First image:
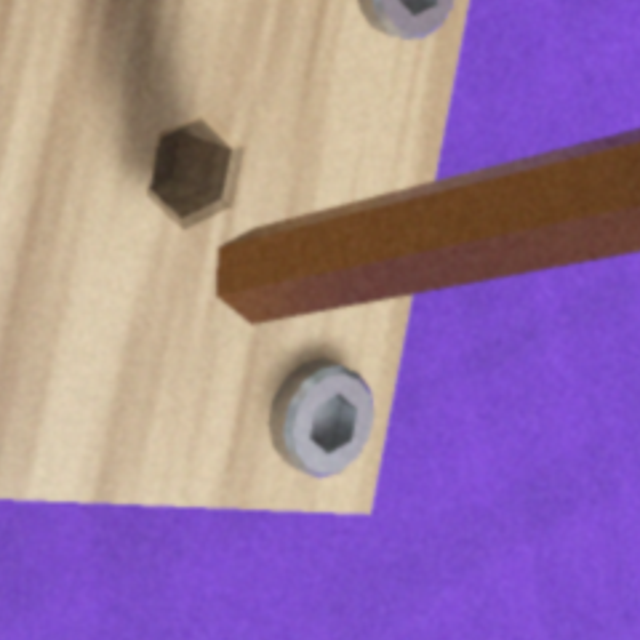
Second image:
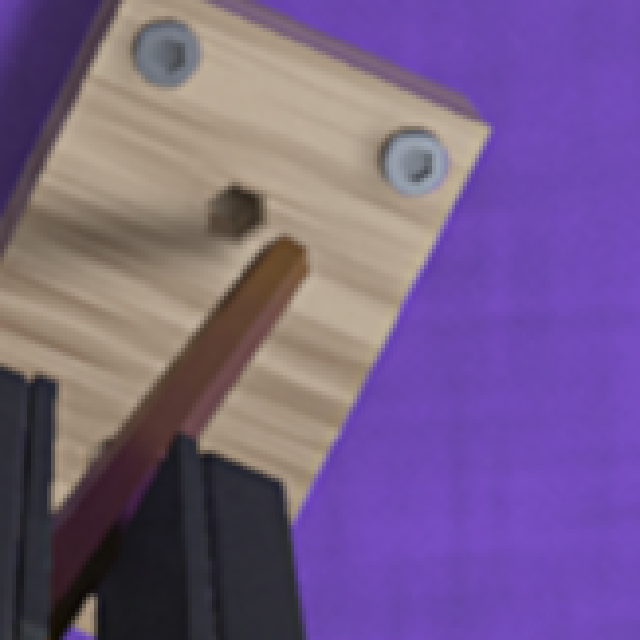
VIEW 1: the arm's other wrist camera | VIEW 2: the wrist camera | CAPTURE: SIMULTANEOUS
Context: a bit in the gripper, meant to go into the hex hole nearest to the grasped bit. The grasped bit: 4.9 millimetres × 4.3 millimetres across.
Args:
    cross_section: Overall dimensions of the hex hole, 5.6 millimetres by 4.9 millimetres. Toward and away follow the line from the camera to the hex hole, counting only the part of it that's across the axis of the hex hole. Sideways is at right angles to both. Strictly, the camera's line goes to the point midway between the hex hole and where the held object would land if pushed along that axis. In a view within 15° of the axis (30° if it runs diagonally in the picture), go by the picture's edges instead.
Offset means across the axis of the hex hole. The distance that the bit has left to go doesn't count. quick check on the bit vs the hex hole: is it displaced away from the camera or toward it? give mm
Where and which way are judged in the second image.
away from the camera, 3 mm
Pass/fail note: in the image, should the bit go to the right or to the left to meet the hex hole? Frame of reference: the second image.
To the left
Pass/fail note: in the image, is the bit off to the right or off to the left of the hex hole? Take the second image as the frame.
Off to the right
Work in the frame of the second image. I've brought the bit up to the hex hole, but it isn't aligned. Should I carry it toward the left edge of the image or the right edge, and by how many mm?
The left edge, 3 mm
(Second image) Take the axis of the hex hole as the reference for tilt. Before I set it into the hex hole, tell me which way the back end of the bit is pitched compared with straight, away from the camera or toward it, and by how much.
Toward the camera by 10°
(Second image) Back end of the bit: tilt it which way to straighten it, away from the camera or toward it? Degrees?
Away from the camera, 10°
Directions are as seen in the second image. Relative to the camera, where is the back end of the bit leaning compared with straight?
Toward the camera
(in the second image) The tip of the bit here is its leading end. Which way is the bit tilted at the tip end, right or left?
Right
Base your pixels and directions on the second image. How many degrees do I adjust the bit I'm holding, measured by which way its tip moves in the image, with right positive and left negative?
-17°
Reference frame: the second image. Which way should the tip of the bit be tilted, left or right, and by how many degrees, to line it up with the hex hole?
Left, 17 degrees
